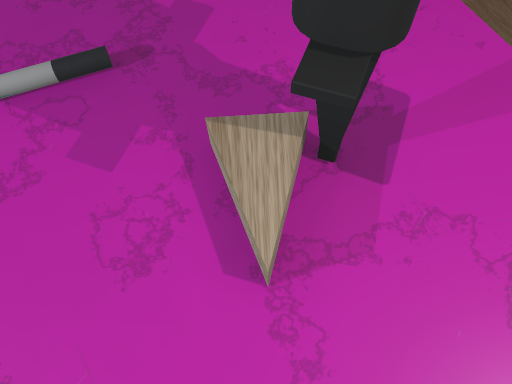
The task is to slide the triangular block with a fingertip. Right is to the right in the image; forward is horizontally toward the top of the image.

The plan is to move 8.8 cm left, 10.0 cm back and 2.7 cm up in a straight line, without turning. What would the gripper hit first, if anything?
The triangular block
